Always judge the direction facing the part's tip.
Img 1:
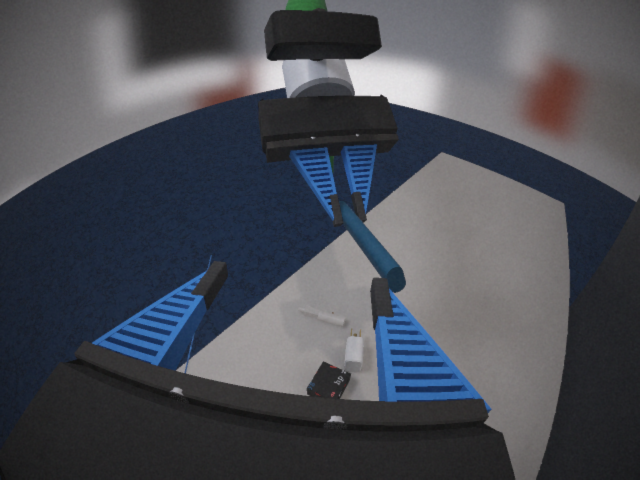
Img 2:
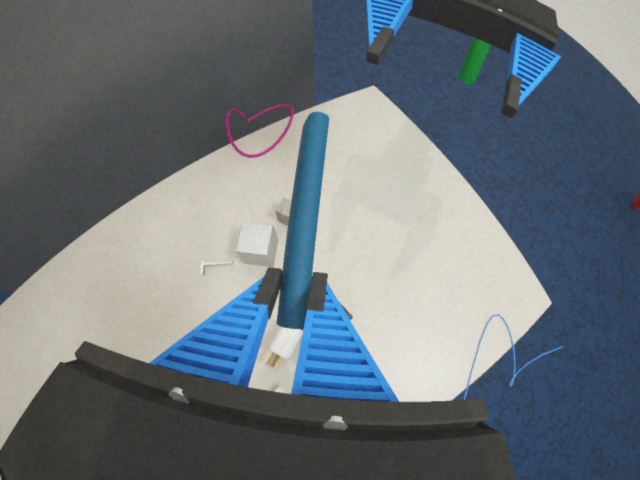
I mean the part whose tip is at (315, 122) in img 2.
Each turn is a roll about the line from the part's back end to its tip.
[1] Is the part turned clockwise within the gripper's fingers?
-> No
